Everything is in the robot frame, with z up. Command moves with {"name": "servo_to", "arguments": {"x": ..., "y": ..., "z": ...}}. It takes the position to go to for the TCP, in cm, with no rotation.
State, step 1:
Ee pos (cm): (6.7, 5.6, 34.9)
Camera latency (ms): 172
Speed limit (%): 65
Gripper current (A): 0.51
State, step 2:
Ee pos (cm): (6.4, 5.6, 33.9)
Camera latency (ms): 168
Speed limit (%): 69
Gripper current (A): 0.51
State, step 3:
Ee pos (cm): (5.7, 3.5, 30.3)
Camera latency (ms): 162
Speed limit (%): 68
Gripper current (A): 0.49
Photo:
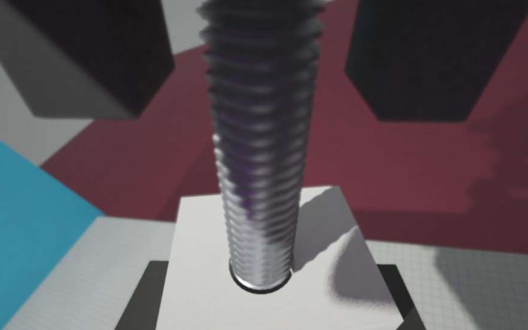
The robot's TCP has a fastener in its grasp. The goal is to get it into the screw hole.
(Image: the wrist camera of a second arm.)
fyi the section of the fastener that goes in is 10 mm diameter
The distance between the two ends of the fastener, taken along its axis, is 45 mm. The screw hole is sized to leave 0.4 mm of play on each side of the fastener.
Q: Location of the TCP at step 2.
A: (6.4, 5.6, 33.9)
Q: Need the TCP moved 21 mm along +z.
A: {"name": "servo_to", "arguments": {"x": 5.7, "y": 3.5, "z": 32.4}}
